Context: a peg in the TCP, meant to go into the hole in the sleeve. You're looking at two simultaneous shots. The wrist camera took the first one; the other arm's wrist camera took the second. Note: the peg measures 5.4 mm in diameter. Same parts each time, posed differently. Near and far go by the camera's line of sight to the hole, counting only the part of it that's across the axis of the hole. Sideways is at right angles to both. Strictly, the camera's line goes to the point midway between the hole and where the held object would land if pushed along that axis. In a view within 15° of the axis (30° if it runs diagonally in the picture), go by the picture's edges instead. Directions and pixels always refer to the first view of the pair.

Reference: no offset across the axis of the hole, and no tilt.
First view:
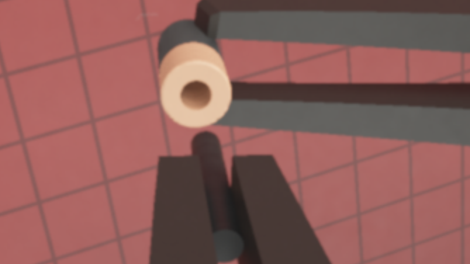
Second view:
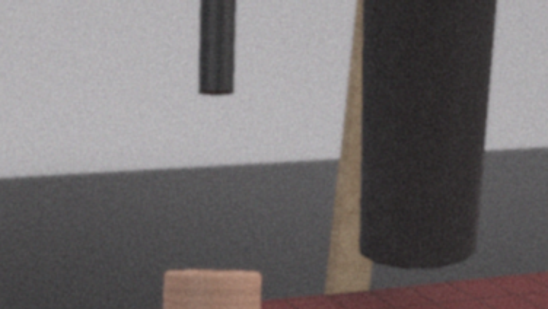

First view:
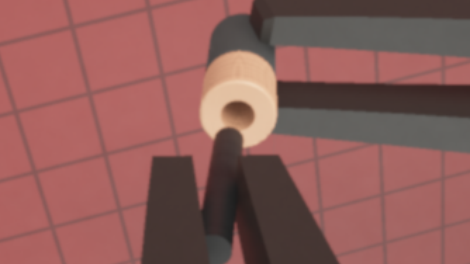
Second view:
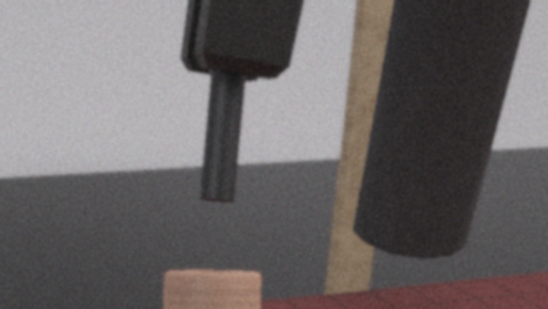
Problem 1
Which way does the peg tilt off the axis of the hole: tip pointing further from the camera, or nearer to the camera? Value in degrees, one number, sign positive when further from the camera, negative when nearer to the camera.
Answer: 4.6

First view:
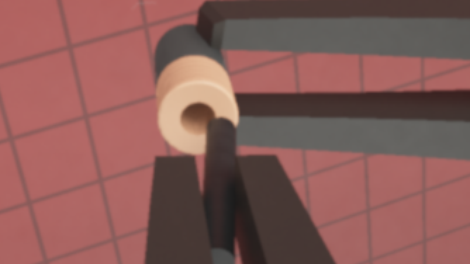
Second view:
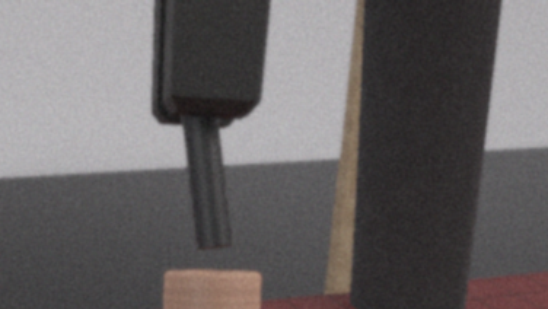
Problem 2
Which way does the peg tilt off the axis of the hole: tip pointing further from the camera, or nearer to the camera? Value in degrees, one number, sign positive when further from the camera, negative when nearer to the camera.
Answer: -5.6

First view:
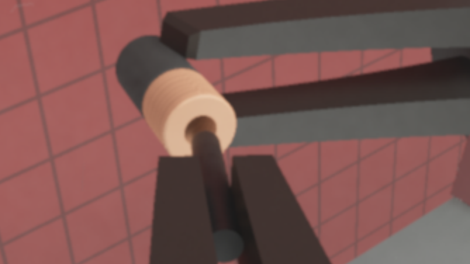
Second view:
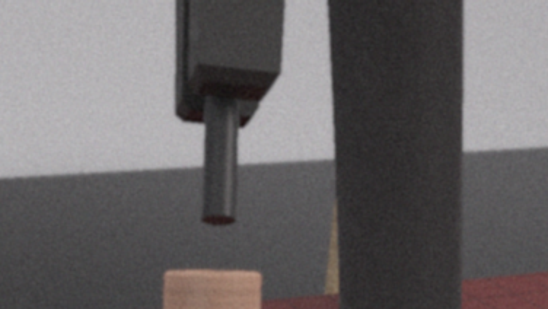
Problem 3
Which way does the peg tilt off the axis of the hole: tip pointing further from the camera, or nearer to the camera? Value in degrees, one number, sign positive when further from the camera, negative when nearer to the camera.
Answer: 13.5

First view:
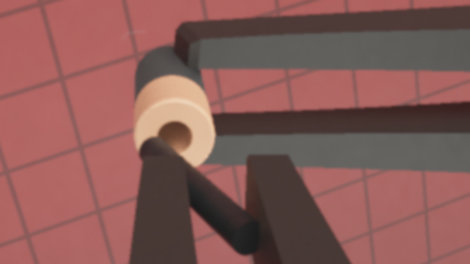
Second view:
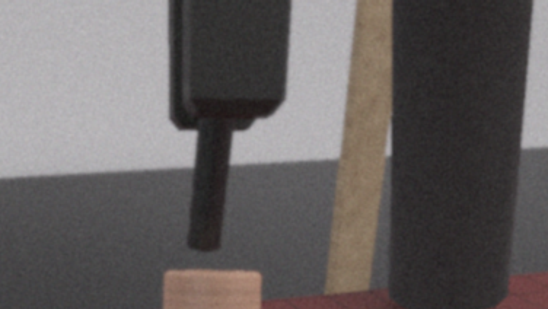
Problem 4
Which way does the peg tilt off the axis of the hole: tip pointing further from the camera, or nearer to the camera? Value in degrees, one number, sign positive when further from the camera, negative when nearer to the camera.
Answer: 0.1
